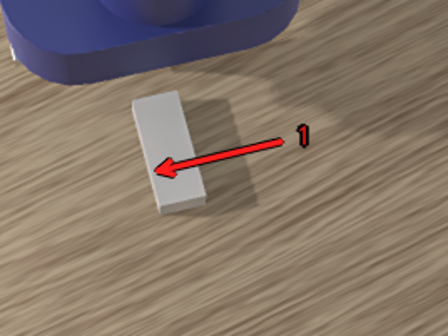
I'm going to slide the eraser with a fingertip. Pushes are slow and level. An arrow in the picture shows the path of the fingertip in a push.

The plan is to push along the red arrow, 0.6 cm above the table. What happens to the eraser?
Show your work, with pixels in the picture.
The push goes from [280, 141] to [158, 170].
In the picture, it goes mostly left.
The center of mass is at [168, 152].
The push's line passes below the center of mass.
Pushing left, below the center of mass, turns it clockwise.
Answer: It slides, and turns clockwise by about 40° (seen from above).
